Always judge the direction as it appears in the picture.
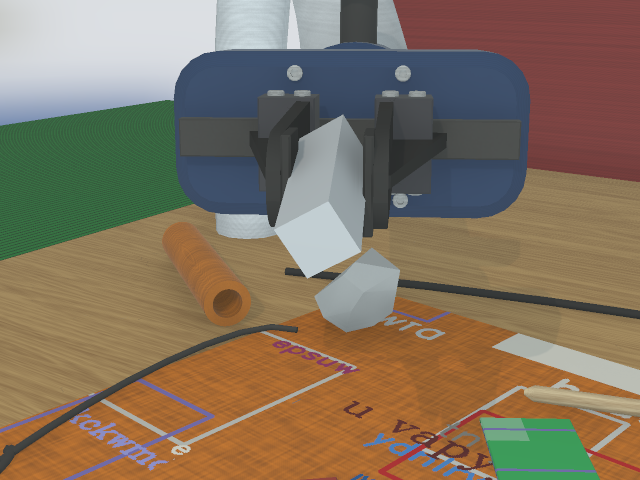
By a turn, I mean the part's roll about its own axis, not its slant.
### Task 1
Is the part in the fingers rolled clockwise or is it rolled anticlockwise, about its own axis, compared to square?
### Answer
anticlockwise
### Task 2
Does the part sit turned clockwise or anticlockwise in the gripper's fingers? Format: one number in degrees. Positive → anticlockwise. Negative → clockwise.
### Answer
30
